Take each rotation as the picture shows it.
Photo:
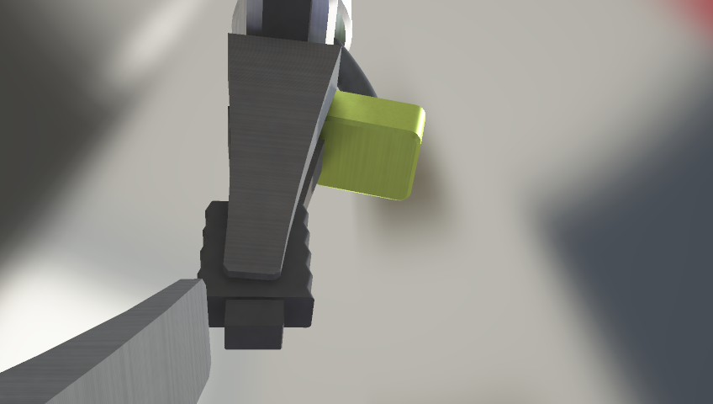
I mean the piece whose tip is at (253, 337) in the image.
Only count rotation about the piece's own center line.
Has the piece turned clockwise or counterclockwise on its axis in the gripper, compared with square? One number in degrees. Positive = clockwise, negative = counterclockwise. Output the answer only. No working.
0
